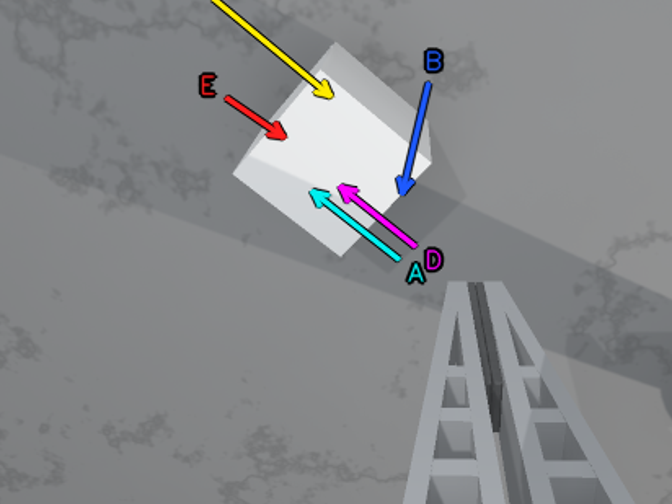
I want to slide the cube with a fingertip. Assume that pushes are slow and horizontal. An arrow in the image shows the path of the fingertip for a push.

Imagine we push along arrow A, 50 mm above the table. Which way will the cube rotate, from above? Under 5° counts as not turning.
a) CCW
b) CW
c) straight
b
